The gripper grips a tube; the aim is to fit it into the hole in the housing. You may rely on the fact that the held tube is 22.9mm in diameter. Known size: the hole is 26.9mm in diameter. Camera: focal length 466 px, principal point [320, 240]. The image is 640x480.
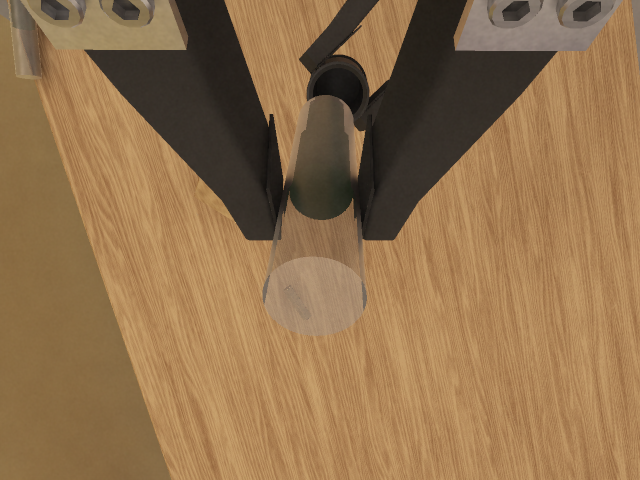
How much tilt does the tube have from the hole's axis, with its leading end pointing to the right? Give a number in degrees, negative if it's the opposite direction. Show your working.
Leading end at [325, 122]
50 mm back along its center line: [322, 176]
If it were straight, that would be at [321, 149]
The difference has a component of 0.9 px to the right
At about 3.14 px/mm, that's 0.9 / 3.14 = 0.3 mm
Its rear end leans asin(0.3 / 50) = 0° that way
Answer: 0
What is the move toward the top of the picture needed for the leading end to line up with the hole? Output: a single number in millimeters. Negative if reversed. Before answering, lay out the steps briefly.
Leading end at [325, 122], hole at [337, 95]
Gap along the axis ≈ 62.2 mm
Pushed straight in, it lands at [328, 102]
Its miss has a component of 6.9 px toward the bottom of the picture
Scale that way ≈ 1.95 px/mm
Offset = 6.9 / 1.95 = 3.5 mm
Answer: 3.5
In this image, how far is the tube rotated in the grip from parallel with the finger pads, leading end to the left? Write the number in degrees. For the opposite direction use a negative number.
-2
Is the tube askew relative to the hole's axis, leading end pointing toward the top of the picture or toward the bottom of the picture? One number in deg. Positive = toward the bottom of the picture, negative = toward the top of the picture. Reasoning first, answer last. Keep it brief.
Leading end at [325, 122]
50 mm back along its center line: [322, 176]
If it were straight, that would be at [321, 149]
The difference has a component of 28.3 px toward the bottom of the picture
At about 3.09 px/mm, that's 28.3 / 3.09 = 9.2 mm
Its rear end leans asin(9.2 / 50) = 11° that way, so its leading end points toward the top of the picture
Answer: -11
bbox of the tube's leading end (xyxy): [300, 97, 350, 145]
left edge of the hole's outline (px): [312, 95]
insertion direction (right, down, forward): [0.04, -0.40, 0.91]
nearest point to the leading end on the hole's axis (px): [337, 113]
